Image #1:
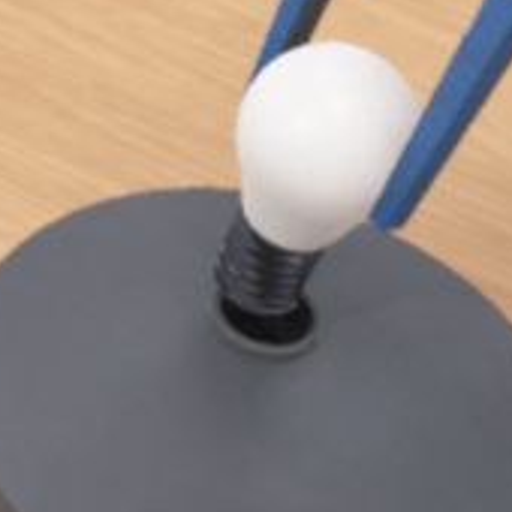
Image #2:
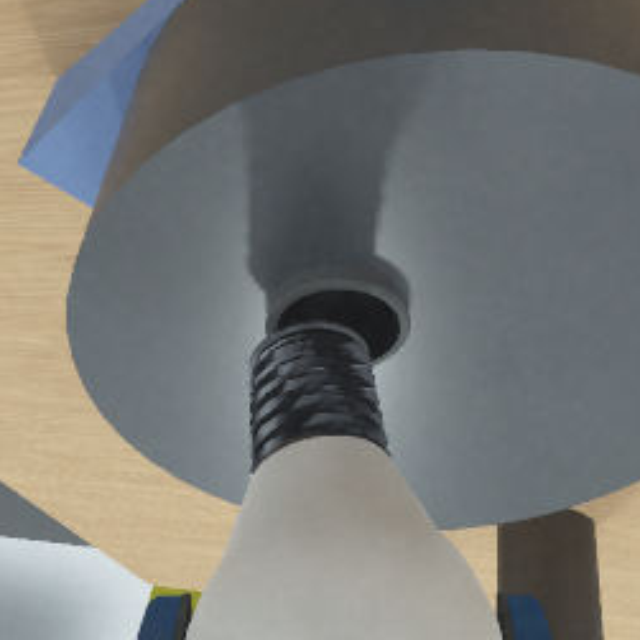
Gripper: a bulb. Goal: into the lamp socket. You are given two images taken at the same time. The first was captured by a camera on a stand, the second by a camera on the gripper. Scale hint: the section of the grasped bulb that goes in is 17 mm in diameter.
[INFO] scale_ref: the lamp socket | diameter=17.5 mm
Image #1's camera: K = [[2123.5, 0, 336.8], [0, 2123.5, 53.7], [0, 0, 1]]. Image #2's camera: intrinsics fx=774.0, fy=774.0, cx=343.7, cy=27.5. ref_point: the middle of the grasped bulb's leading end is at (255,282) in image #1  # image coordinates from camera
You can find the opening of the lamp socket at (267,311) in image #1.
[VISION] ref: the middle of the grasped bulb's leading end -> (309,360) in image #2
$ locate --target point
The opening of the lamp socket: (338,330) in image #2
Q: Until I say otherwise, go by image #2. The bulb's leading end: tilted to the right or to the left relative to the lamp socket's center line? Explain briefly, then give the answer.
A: Leading end at (309,360)
30 mm back along its center line: (336,607)
If it were straight, that would be at (306,620)
The difference has a component of 30.1 px to the right
At about 9.75 px/mm, that's 30.1 / 9.75 = 3.1 mm
Its tail end leans asin(3.1 / 30) = 6° that way, so its leading end points to the left
Answer: left
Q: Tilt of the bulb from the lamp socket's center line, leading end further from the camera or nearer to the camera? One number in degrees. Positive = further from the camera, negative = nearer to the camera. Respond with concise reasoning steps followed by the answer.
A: If it were straight, the bulb would be seen about 55° from end-on
It's seen about 51° from end-on
Its tail end leans 55 - 51 = 4° nearer to the camera, so its leading end points further from the camera
Answer: 4
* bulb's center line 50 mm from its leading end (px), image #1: (359,75)
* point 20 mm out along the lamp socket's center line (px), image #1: (293,227)
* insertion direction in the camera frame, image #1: [-0.25, 0.79, 0.56]
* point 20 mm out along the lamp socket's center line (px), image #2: (341,477)
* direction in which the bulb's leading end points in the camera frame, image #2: [-0.13, -0.46, 0.88]
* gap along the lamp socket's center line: 3.9 mm
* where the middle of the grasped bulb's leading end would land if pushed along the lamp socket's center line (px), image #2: (310,335)
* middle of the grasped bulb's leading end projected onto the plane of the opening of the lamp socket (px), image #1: (250,298)
